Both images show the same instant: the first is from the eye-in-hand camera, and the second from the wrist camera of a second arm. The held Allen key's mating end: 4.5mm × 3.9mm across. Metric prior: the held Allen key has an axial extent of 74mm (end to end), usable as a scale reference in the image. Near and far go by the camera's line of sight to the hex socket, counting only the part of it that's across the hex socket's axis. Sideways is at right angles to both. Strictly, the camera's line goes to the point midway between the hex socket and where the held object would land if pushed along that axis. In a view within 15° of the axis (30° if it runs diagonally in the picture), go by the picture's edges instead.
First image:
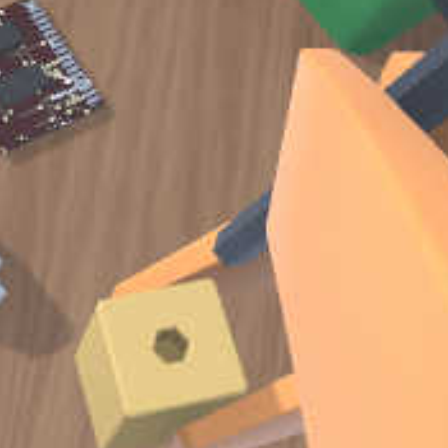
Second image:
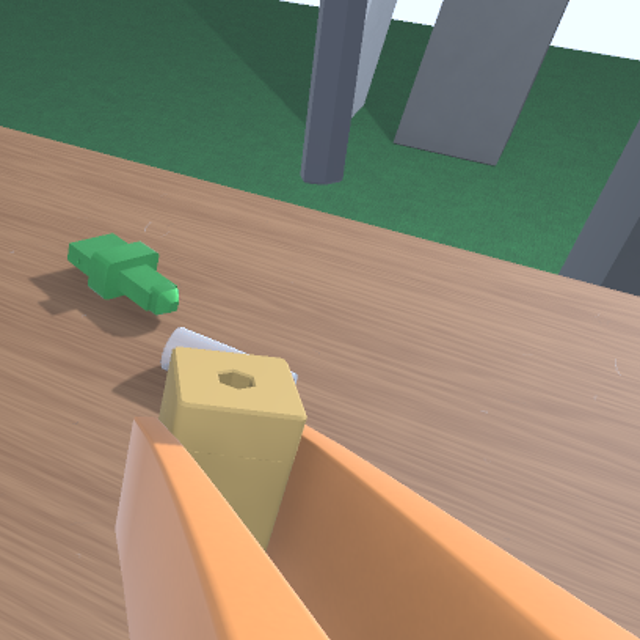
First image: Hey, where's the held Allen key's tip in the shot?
(231, 248)

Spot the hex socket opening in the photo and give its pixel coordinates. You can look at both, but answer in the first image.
(172, 345)

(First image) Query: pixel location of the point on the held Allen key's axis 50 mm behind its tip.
(404, 112)

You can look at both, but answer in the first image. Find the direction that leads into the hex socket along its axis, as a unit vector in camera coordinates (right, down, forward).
[-0.05, 0.45, 0.89]

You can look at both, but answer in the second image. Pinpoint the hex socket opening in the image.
(235, 379)

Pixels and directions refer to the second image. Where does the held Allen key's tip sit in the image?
(320, 180)

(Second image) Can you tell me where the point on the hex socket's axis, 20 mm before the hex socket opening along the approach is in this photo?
(274, 224)

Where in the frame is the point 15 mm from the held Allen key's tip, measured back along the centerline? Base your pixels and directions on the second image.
(340, 25)

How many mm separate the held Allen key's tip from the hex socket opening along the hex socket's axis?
26 mm

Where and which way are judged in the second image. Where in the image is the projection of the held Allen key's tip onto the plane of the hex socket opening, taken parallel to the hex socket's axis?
(263, 392)

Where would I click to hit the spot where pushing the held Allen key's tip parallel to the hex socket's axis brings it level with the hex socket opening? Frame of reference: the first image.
(186, 318)

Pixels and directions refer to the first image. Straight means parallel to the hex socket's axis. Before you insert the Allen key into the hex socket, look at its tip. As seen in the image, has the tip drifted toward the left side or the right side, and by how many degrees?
The left side, 2 degrees

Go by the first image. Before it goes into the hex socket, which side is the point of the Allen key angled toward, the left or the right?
It's angled toward the left.

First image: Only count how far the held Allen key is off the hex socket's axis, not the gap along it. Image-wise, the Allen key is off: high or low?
High

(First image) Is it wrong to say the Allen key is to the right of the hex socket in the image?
No

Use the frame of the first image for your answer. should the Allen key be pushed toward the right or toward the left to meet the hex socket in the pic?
toward the left

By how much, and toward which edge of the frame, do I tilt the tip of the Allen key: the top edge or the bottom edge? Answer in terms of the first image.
8° toward the bottom edge

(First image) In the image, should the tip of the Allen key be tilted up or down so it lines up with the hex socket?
down

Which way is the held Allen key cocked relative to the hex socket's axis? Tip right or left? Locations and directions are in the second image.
Right

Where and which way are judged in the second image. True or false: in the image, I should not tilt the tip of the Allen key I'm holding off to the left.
False
